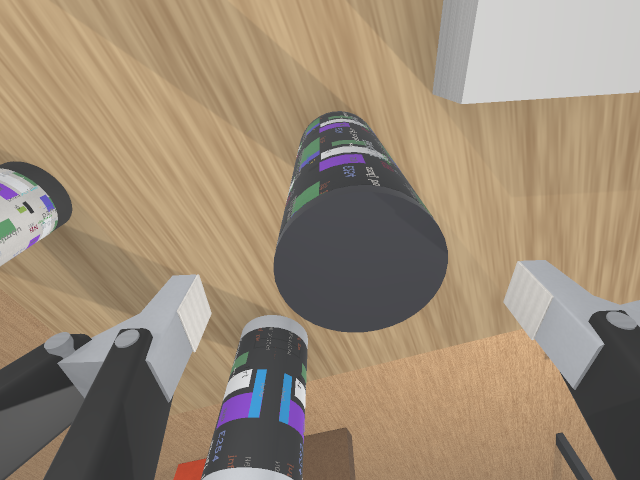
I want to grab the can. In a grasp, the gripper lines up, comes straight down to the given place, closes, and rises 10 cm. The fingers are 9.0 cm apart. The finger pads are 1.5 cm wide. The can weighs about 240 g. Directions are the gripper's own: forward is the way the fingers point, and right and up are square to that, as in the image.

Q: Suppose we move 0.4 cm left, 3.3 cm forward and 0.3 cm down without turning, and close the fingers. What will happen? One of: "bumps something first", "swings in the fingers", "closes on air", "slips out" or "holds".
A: holds

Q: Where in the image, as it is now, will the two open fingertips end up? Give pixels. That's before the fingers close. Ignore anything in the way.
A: [223, 244] and [452, 234]
